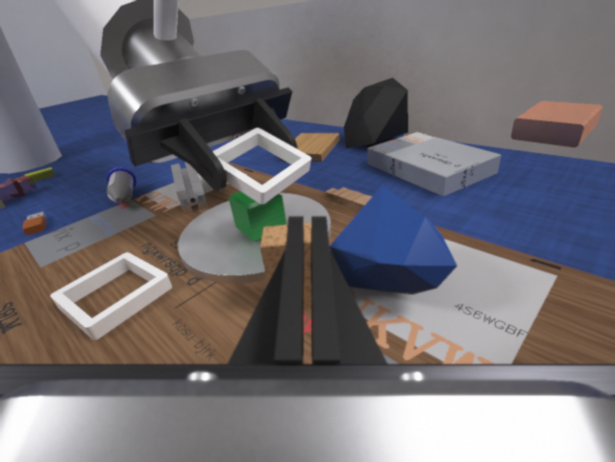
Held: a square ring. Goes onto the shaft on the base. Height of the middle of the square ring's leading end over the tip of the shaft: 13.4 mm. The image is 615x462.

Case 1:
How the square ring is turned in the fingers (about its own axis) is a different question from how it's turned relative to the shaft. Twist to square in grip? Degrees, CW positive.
+11°
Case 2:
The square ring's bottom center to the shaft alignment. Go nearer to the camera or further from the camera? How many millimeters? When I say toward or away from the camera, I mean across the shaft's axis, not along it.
nearer, 5.4 mm
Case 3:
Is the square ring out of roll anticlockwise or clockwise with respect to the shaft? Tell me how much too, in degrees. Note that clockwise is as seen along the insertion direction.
anticlockwise, 16°
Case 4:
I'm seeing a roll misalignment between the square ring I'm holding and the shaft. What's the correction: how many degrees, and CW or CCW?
16° CW
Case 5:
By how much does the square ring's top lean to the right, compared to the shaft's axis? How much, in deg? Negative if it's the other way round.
9
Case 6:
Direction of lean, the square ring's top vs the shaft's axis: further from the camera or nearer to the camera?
nearer
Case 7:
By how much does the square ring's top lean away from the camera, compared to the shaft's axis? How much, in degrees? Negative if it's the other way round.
-18
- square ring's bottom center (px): (259, 169)
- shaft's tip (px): (254, 193)
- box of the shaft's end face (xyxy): [231, 183, 277, 205]
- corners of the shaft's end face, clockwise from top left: (231, 194), (260, 183), (277, 192), (247, 205)
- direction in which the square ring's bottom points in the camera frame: [-0.12, 0.66, 0.74]
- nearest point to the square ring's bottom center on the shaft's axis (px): (250, 174)
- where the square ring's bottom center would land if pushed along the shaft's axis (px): (263, 188)
